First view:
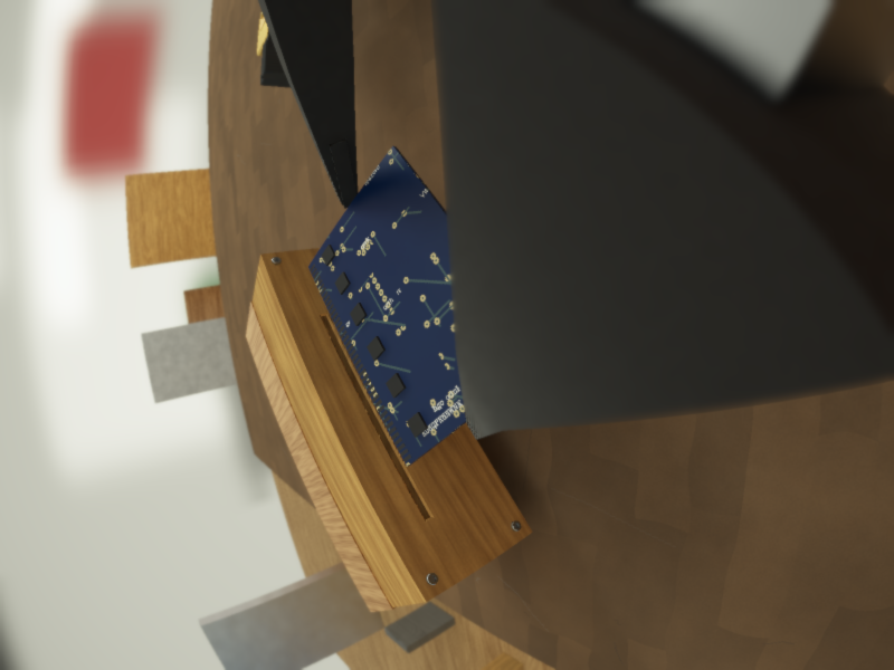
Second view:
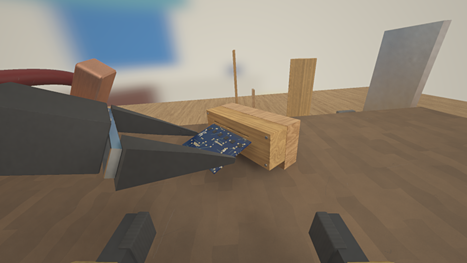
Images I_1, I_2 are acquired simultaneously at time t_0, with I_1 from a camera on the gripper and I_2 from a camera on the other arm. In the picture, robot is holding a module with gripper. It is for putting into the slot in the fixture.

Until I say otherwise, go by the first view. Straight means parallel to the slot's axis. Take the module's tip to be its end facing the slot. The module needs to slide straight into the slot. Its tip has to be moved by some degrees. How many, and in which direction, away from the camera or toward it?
13 degrees, away from the camera.
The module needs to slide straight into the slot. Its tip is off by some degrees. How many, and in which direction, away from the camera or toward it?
13 degrees, toward the camera.
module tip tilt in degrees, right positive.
-10
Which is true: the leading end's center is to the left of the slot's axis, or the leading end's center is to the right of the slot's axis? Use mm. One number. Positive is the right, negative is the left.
-15
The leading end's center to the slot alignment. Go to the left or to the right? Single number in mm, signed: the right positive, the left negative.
15
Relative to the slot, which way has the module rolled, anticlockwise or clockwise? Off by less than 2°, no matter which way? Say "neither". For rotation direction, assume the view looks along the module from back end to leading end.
neither
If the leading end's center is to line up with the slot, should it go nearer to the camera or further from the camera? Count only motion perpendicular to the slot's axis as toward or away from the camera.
nearer
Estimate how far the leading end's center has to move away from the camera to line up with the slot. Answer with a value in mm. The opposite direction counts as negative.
-8
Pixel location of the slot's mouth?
(370, 409)
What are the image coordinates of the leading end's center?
(351, 356)
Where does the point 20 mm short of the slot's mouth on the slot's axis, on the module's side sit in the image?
(388, 380)
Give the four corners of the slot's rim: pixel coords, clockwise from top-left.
(322, 318), (327, 317), (429, 512), (424, 515)
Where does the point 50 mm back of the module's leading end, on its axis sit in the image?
(441, 251)
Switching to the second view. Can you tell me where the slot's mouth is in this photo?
(229, 128)
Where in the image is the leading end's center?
(230, 131)
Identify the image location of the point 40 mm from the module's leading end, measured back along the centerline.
(207, 148)
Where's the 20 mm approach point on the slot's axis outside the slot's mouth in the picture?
(218, 132)
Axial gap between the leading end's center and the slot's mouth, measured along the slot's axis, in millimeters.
11 mm
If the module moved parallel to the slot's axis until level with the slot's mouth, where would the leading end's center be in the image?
(235, 129)
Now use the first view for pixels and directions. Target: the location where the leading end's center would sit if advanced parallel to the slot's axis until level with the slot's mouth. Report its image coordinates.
(343, 372)
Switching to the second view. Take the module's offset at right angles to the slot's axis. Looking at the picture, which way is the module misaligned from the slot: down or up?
Down
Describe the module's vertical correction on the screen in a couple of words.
Move it up
